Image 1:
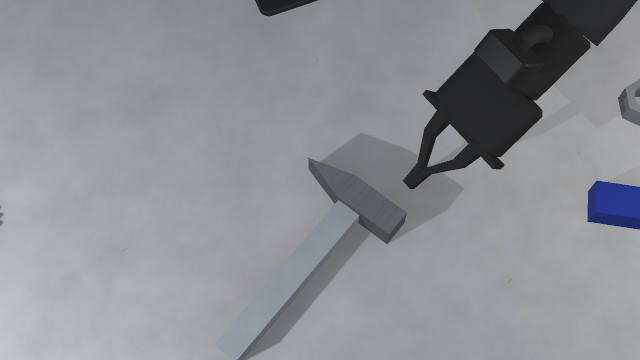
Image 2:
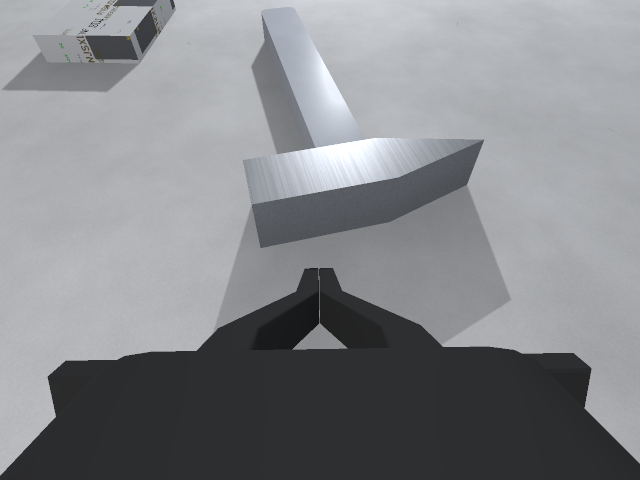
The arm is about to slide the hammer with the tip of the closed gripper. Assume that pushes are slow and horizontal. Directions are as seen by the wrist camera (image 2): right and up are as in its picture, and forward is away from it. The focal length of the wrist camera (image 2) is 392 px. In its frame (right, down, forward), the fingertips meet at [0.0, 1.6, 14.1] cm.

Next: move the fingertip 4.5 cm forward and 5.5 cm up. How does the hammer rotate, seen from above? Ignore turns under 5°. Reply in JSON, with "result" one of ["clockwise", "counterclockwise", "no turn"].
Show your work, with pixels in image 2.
The push goes from [319, 283] to [319, 157].
In image 2, it goes mostly up.
The center of mass is at [340, 173]. Projected to the push's height, it's at [340, 178].
The push's line passes left of the center of mass.
Pushing up, left of the center of mass, turns it clockwise.
Answer: {"result": "clockwise"}

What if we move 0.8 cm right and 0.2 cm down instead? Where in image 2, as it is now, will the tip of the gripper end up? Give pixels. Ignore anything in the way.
[341, 287]
